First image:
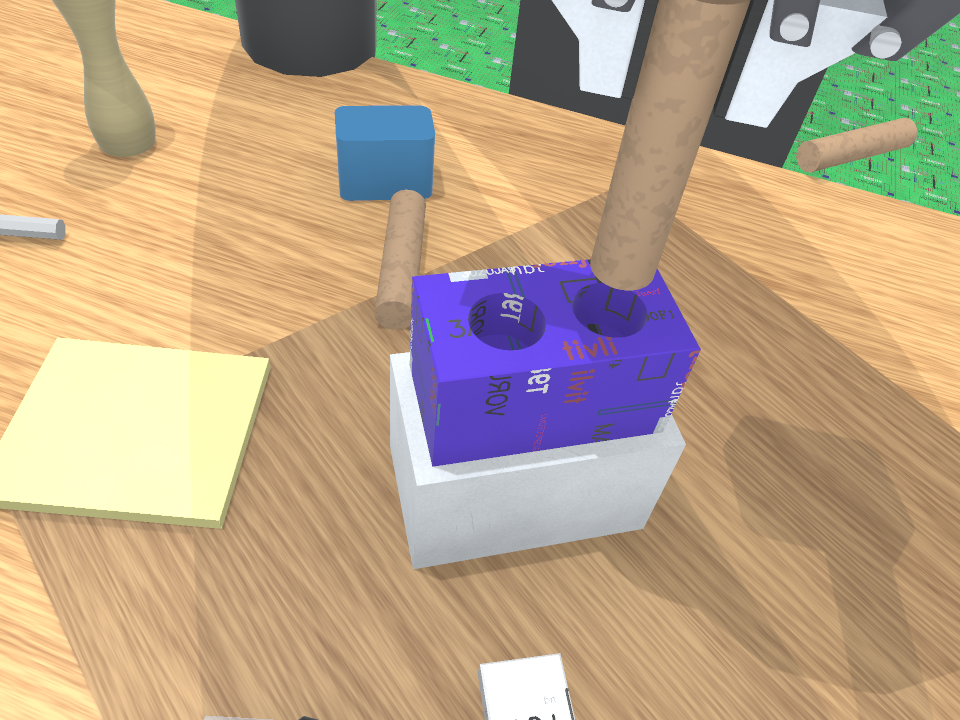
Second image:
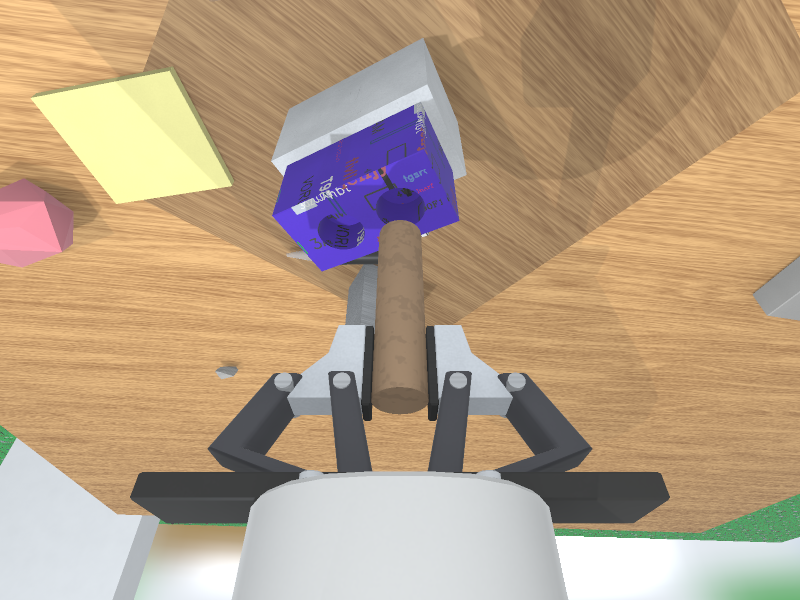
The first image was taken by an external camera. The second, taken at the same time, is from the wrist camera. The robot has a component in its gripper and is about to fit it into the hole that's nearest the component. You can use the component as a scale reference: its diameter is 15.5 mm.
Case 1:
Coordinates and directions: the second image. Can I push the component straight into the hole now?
Yes. It's lined up and straight, so slide it straight in.
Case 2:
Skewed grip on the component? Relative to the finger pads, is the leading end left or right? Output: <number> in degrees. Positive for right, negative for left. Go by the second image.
0
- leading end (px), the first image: x=622, y=267
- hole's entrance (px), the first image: x=609, y=309
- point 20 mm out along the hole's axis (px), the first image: x=627, y=250
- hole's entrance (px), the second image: x=400, y=208
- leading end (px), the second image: x=400, y=236
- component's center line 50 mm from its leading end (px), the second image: x=400, y=349
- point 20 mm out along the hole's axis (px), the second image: x=400, y=243
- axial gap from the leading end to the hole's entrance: 15.2 mm
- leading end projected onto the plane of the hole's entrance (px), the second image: x=400, y=210
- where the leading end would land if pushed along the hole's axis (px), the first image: x=608, y=311
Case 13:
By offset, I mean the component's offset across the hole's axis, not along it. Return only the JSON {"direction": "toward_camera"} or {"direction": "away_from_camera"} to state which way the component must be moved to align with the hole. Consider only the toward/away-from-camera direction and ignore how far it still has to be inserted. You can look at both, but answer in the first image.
{"direction": "away_from_camera"}
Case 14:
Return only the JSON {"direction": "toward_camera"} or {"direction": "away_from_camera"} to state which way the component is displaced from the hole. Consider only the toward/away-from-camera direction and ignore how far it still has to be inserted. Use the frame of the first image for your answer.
{"direction": "toward_camera"}
